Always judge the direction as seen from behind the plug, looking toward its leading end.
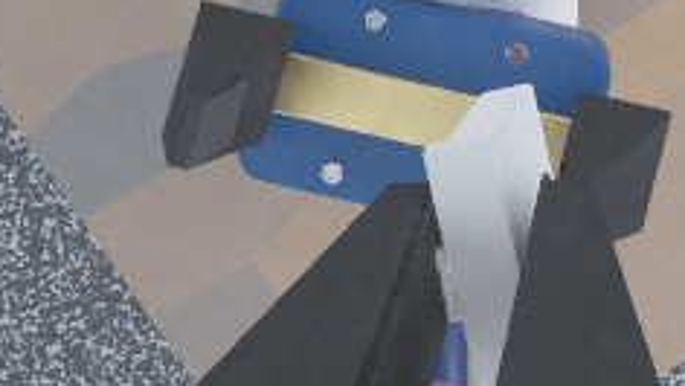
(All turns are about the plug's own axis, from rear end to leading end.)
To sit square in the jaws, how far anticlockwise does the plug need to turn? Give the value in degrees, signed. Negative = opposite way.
-12
